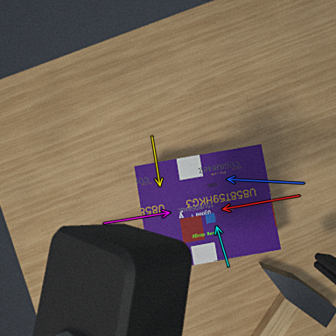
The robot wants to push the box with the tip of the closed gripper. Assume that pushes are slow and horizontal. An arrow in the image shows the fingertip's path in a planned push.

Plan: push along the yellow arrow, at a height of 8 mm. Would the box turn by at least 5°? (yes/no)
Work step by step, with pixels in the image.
The push goes from (152, 136) to (159, 185).
In the image, it goes mostly down.
The center of mass is at (207, 204).
The push's line passes left of the center of mass.
Pushing down, left of the center of mass, turns it counterclockwise.
Answer: yes
